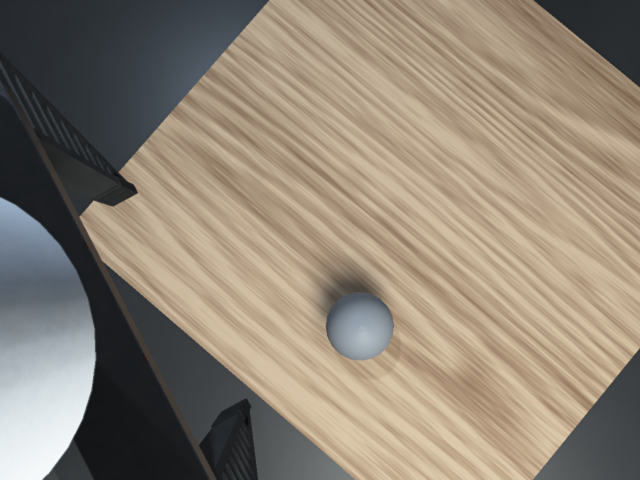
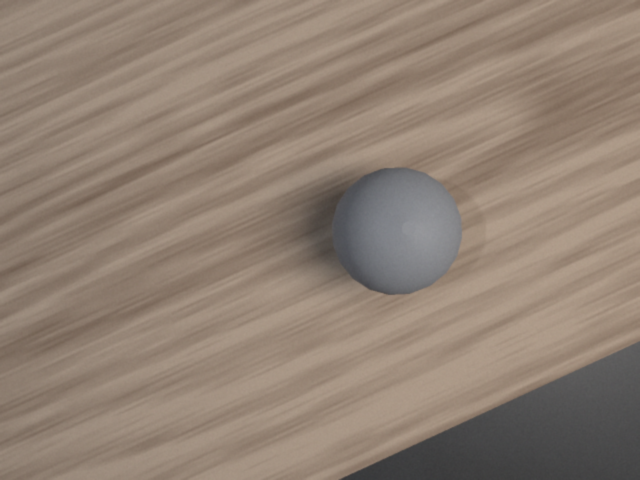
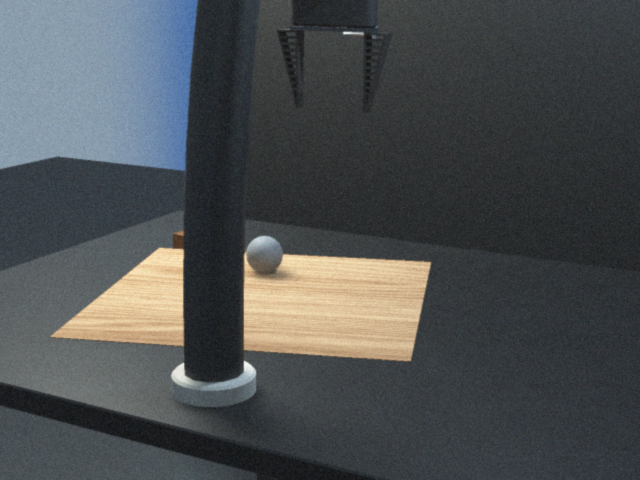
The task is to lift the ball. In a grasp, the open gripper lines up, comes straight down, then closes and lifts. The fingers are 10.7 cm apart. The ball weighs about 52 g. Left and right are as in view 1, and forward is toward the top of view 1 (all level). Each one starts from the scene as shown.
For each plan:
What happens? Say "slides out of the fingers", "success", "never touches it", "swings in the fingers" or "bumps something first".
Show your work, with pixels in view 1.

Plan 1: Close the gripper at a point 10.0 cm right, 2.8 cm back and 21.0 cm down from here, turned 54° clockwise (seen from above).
Open fingertips: [333, 384] and [390, 263]
Their height above the table: 3.1 cm
Way in: clear.
The fingers overlap it by 2.4 cm from their tips.
Width at the pads: 5.3 cm
Once gripped, the pads press on it about 10° from head-on.
Weight: about 52 g
Center of mass: [359, 326], 0.1 cm horizontally from the middle of where it's gripped
The pads can hold that.
Answer: success

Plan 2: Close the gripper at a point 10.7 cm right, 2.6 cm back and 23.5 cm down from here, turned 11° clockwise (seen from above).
Open fingertips: [350, 259] and [388, 380]
Their height above the table: 0.7 cm
Way in: clear.
The fingers overlap it by 4.7 cm from their tips.
Width at the pads: 5.3 cm
Once gripped, the pads press on it about 10° from head-on.
Weight: about 52 g
Center of mass: [359, 326], 1.0 cm horizontally from the middle of where it's gripped
The pads can hold that.
Answer: success
